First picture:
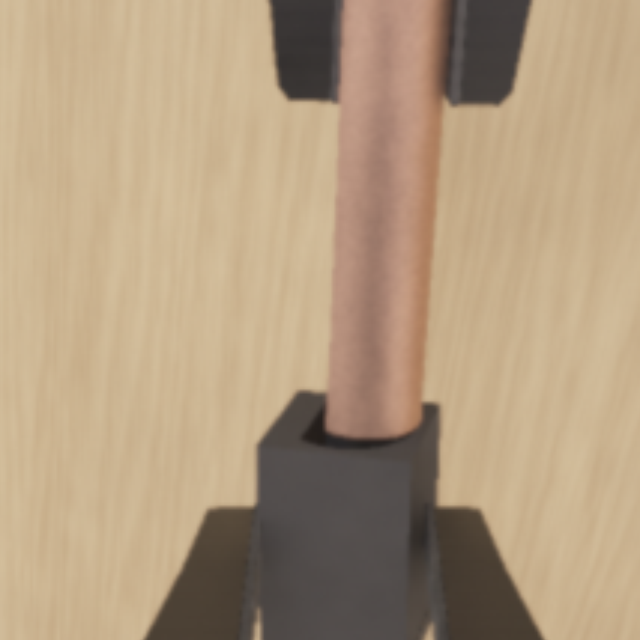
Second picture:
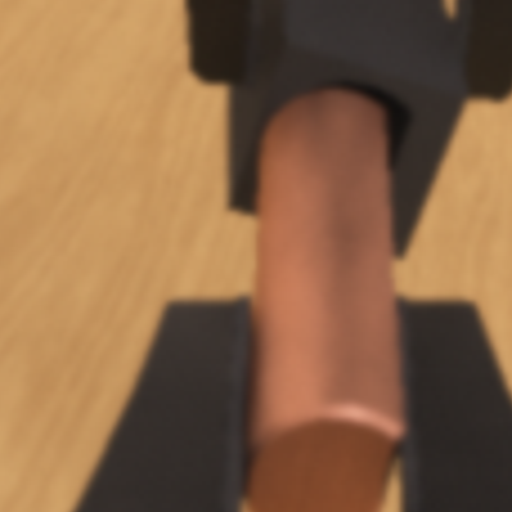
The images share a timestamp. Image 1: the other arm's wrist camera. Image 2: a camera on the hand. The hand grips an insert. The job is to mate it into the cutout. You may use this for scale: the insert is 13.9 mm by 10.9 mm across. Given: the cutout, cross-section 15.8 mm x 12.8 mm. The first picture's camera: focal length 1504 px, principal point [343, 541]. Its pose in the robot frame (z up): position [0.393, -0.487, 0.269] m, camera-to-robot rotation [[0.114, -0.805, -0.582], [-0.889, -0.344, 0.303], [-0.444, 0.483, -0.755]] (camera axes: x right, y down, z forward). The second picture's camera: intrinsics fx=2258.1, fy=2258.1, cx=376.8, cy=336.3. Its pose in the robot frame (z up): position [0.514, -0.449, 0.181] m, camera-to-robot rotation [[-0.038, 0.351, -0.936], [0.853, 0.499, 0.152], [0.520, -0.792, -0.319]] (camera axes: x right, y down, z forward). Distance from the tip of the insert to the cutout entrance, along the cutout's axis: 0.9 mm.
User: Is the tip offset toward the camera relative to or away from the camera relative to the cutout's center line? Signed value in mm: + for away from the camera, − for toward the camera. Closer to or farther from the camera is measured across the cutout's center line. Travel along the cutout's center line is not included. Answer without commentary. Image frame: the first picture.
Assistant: -0.5

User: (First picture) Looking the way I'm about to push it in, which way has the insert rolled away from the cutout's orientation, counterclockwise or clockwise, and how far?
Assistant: Counterclockwise, 7°.

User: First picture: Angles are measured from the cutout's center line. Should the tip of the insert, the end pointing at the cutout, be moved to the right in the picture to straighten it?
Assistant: Yes

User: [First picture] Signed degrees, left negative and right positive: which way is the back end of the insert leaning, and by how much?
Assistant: +2°
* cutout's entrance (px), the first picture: [351, 423]
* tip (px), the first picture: [364, 418]
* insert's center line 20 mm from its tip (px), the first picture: [372, 261]
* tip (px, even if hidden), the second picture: [331, 152]
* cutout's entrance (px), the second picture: [346, 154]
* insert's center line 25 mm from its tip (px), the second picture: [332, 264]
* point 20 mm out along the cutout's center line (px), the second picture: [356, 246]
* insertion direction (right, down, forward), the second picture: [-0.06, -0.49, 0.87]
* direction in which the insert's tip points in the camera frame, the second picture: [-0.02, -0.47, 0.88]
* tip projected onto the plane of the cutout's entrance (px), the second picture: [331, 149]
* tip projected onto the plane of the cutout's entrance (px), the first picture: [364, 425]
